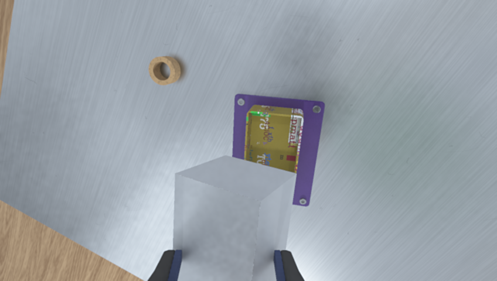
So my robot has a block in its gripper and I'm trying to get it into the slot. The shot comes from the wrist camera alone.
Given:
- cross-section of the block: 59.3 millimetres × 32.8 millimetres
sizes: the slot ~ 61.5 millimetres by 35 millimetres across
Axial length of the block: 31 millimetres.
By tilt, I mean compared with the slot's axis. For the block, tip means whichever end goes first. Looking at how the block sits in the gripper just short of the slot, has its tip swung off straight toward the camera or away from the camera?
Its tip has swung 4° away from the camera.

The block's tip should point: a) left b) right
a

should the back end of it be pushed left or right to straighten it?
right
